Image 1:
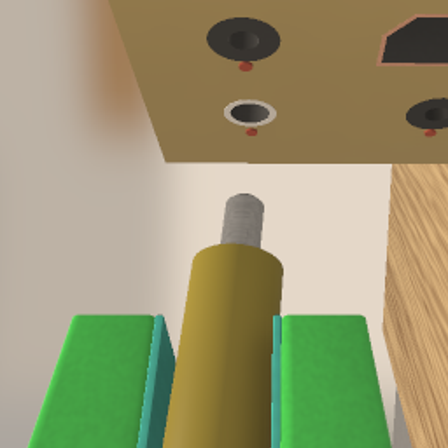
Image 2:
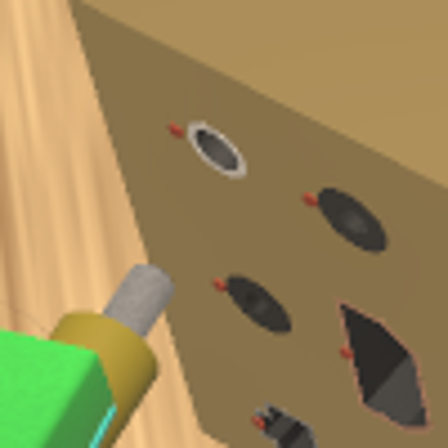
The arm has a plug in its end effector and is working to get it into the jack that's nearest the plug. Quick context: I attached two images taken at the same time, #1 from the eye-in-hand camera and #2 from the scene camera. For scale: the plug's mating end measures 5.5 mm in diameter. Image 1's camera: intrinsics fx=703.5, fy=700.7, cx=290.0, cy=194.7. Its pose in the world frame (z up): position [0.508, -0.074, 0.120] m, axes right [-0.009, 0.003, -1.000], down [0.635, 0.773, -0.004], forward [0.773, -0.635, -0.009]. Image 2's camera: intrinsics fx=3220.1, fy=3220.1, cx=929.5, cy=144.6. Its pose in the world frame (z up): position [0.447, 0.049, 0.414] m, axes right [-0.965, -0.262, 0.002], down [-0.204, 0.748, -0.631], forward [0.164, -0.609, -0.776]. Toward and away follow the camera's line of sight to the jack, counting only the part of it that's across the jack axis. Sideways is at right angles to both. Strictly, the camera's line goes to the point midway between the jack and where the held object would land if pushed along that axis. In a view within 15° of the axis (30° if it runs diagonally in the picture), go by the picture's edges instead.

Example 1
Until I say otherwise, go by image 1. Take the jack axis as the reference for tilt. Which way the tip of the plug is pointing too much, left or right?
It points too much to the right.
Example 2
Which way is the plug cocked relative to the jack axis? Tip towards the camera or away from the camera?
Away
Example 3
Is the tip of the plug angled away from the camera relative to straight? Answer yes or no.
yes
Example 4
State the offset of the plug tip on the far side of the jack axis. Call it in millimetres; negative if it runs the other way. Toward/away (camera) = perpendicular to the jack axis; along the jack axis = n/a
-5.7
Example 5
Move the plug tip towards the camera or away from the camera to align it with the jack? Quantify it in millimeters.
Away, 5.7 mm
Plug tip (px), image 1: (245, 201)
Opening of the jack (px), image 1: (250, 113)
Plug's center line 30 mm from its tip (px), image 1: (221, 407)
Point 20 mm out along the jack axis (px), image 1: (247, 230)
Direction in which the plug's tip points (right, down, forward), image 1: [0.06, -0.81, 0.59]
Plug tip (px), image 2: (155, 276)
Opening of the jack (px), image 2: (217, 150)
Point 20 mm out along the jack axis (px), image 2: (102, 268)
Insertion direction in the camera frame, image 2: [0.52, -0.66, 0.54]
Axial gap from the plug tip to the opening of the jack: 17.7 mm
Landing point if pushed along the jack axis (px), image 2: (255, 170)
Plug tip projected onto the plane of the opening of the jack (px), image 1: (248, 94)
